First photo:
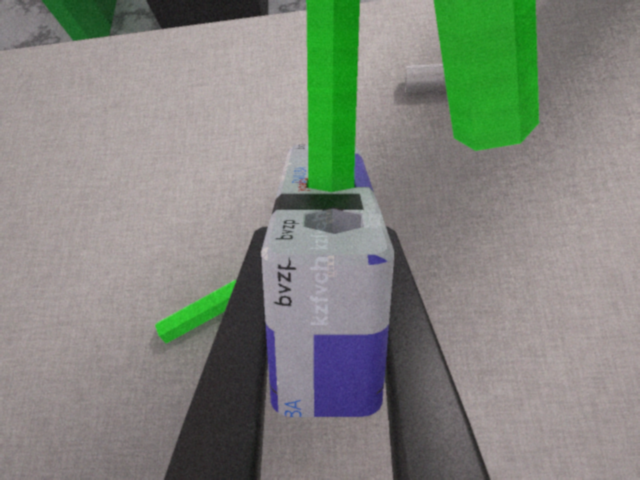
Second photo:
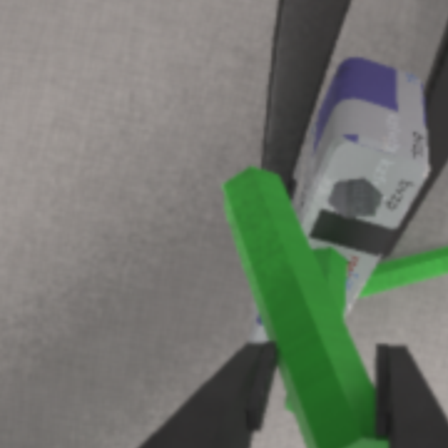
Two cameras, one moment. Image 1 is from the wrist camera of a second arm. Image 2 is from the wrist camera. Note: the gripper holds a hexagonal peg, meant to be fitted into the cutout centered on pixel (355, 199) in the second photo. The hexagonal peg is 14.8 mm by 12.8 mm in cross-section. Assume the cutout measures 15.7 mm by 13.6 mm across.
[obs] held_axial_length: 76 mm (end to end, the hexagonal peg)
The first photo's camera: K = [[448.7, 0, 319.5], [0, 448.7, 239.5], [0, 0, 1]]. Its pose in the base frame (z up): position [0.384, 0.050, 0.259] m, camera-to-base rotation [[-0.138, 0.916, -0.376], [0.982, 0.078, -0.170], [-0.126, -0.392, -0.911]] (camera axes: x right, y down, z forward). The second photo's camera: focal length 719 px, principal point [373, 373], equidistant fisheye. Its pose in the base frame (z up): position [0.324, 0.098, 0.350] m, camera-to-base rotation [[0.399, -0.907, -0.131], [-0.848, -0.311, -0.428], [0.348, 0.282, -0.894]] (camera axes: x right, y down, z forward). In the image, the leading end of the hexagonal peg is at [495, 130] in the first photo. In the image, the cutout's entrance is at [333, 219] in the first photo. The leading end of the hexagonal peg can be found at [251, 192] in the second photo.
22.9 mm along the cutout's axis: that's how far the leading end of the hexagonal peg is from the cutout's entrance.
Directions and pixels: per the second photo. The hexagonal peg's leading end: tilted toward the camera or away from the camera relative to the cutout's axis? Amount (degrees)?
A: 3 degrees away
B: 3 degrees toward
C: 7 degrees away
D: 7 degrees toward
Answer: C

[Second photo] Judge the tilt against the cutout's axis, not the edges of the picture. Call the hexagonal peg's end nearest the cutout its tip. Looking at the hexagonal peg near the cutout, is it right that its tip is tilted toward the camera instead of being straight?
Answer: No

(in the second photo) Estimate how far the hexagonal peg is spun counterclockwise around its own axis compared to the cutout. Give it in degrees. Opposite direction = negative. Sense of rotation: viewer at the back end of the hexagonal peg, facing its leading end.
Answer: 15

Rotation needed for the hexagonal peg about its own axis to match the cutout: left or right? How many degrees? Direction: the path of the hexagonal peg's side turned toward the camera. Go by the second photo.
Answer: 15 degrees right

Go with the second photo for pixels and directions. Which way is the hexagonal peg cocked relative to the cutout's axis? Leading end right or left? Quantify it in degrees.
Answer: 20 degrees left

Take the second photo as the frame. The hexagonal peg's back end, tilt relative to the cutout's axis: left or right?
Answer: Right

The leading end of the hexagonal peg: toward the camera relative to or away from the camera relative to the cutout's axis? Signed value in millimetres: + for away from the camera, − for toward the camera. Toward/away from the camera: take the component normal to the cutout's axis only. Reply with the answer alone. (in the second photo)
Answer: -18.7

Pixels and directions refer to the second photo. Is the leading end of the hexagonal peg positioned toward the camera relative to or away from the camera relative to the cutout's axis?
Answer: Toward

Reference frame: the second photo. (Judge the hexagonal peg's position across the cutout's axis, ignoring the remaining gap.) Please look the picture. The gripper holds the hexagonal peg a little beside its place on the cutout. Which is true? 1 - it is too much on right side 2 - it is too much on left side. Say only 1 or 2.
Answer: 2
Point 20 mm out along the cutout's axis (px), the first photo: [334, 132]
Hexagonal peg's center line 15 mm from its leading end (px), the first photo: [487, 48]
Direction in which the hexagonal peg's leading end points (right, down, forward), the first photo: [0.30, 0.77, 0.56]
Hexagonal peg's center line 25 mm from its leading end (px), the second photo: [277, 260]
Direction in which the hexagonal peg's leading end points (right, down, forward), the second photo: [-0.34, -0.73, 0.59]
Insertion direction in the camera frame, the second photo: [0.01, -0.82, 0.57]
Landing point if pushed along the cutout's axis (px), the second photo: [263, 133]
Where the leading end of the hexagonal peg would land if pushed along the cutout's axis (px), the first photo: [476, 242]

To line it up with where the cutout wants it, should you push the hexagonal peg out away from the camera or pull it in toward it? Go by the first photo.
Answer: Push out

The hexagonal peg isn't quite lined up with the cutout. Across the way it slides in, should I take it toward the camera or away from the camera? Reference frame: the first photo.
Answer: away
